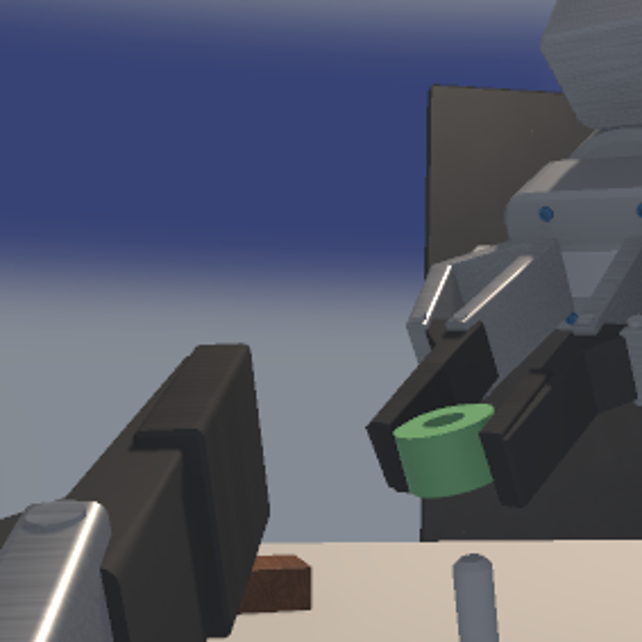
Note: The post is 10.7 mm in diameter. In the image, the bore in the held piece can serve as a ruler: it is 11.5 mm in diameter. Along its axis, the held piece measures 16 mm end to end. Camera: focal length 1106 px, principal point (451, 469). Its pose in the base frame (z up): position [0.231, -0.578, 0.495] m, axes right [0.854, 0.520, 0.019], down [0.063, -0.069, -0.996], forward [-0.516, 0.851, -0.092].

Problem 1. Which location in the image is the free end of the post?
(471, 558)
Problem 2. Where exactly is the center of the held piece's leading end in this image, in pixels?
(458, 478)
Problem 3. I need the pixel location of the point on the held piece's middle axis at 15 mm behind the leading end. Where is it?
(444, 425)
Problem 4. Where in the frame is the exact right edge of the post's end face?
(484, 557)
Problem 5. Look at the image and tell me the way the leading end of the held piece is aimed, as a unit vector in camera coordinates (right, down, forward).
[0.24, 0.93, 0.28]
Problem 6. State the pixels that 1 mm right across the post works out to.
3.8
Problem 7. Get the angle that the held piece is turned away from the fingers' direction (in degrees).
74.6 deg
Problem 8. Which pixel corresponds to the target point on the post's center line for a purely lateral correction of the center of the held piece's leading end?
(464, 486)
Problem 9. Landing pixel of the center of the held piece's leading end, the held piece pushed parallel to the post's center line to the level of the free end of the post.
(465, 548)
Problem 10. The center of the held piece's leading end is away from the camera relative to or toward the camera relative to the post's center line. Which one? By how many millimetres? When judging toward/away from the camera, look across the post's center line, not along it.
Away, 8 mm
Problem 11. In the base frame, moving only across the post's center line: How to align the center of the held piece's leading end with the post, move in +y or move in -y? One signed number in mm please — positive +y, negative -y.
-6
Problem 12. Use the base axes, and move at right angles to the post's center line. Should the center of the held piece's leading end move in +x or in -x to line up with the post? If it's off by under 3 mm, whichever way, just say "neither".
+x
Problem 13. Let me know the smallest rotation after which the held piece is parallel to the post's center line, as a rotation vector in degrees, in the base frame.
[-5, 7, 2]
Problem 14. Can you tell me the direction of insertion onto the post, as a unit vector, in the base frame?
[0.00, 0.21, -0.98]
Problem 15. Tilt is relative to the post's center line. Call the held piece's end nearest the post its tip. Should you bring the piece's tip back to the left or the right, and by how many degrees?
The left, 8.8°
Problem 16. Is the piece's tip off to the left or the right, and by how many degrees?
The right, 8.8°
